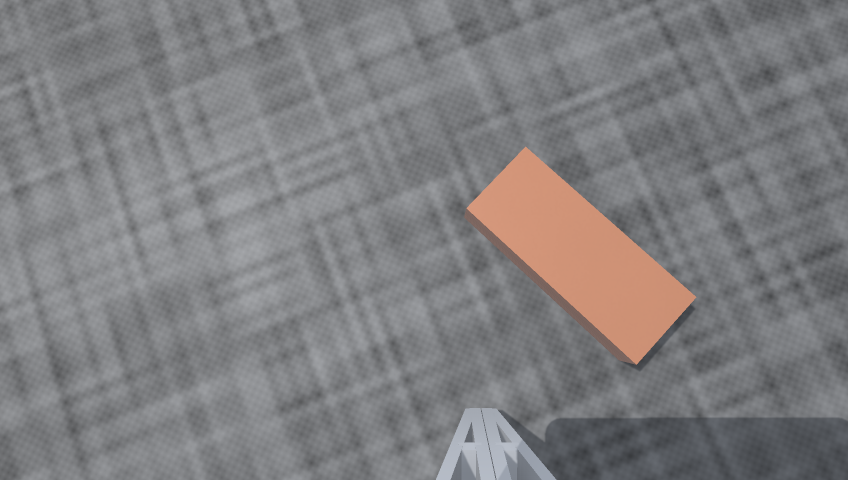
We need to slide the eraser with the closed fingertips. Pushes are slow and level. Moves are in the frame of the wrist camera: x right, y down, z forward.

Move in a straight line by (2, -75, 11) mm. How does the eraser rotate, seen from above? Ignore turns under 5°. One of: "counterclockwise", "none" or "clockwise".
clockwise

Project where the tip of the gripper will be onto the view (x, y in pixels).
(484, 128)
